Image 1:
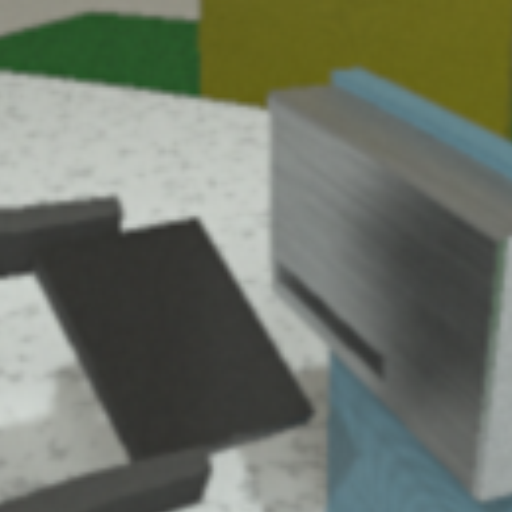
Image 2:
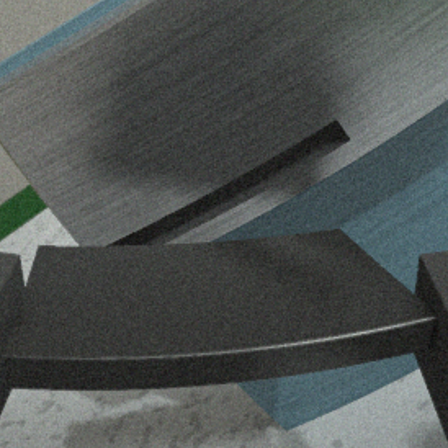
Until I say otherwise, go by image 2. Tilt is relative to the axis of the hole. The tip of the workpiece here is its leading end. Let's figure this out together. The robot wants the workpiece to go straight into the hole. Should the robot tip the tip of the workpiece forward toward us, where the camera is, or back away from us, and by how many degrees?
Forward toward us, 12.6 degrees.

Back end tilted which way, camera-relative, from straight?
Toward the camera.

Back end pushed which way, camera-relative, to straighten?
Away from the camera.

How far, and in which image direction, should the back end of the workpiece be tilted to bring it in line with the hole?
8.9° to the left

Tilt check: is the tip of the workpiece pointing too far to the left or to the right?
left

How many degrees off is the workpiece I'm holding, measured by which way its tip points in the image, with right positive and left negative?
-8.9°

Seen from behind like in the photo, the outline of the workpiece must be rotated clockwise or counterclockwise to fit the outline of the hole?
counterclockwise

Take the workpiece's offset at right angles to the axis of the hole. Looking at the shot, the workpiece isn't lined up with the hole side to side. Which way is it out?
Left

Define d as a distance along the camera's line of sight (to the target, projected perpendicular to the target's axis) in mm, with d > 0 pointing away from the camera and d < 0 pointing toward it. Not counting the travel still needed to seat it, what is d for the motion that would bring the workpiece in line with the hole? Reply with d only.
-5

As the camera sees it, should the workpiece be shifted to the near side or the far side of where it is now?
the near side

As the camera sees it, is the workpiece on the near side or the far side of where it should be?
the far side
